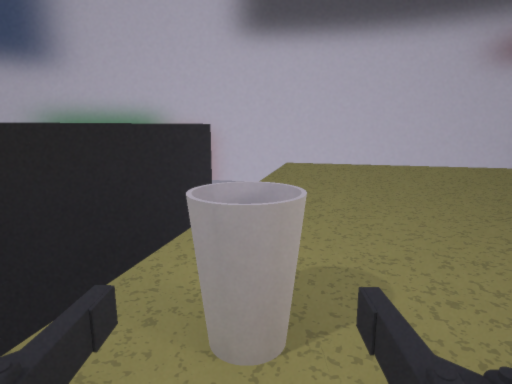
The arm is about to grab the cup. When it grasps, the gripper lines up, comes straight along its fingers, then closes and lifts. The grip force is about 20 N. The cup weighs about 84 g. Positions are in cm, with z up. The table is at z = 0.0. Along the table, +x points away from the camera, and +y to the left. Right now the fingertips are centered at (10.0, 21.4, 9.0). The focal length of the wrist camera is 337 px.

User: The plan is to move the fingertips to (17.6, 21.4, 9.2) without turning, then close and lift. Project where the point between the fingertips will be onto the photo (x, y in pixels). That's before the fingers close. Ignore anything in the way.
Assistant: (244, 236)

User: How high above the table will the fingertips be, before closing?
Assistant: 9.2 cm

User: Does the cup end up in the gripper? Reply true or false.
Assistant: false
